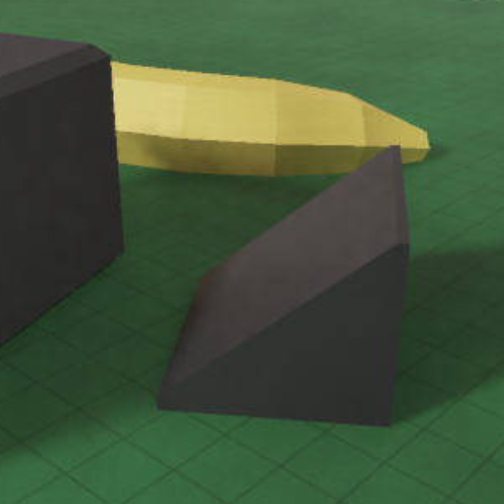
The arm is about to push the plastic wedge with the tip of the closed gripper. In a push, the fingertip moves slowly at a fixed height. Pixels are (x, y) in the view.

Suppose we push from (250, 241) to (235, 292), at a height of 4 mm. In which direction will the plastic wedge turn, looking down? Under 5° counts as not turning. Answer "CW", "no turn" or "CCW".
CCW
